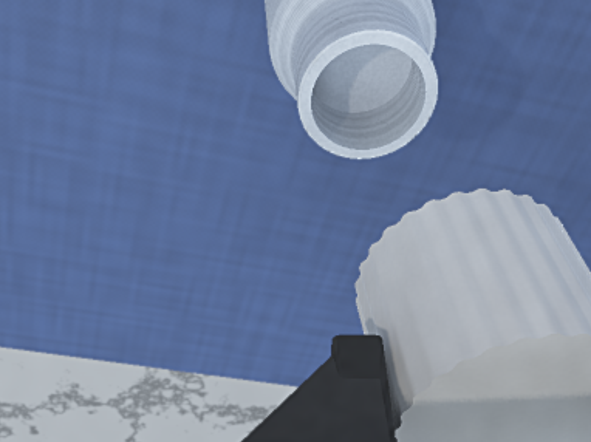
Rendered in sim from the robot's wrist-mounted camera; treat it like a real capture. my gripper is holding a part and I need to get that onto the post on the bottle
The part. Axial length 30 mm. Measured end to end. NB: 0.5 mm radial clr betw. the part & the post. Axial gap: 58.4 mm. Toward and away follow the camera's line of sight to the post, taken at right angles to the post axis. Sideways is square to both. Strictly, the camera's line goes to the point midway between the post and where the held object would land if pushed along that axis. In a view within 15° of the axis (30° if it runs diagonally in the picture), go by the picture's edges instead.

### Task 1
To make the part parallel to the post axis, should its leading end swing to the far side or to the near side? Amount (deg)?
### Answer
far side, 1°
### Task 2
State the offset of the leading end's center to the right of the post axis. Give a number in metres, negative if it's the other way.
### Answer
0.0069
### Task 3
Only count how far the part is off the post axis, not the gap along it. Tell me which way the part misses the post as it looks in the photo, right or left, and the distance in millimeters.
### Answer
Right, 6.9 millimeters
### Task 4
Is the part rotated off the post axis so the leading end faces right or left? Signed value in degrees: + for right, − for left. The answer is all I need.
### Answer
-3
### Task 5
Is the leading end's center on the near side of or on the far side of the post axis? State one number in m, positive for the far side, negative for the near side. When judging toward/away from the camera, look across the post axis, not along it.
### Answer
0.0032
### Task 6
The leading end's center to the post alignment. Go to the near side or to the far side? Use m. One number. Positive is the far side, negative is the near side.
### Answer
-0.0032
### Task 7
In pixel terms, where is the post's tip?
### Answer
[368, 99]
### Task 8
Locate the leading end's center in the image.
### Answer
[460, 277]
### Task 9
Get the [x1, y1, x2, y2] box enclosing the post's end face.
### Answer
[301, 34, 435, 157]
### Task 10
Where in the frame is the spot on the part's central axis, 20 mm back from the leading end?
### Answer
[497, 367]
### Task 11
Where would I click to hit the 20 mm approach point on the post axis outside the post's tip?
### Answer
[381, 149]
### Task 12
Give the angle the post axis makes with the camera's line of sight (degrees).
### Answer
30°
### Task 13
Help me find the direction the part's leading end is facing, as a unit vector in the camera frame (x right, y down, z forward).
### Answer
[-0.11, -0.71, 0.70]
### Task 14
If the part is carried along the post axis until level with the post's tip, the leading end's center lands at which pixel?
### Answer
[402, 101]
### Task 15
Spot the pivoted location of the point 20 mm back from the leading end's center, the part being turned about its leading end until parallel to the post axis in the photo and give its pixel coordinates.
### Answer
[490, 367]
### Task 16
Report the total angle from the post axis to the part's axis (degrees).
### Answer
3°
